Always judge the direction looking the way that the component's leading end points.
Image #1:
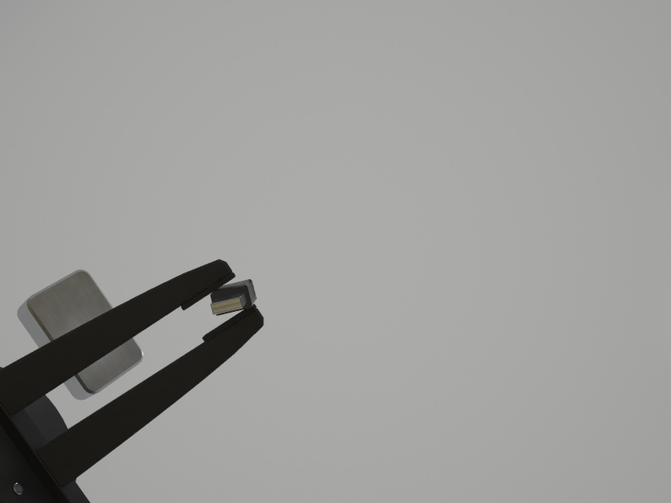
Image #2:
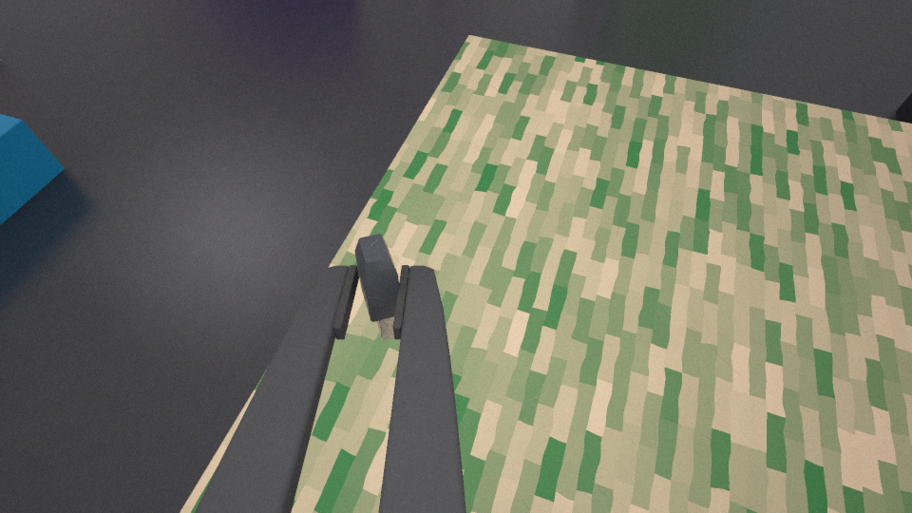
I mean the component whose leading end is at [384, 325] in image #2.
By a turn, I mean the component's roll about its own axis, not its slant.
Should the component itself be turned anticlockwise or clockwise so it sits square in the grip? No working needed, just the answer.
clockwise

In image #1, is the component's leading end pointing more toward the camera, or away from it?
toward

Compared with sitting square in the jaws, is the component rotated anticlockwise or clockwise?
anticlockwise
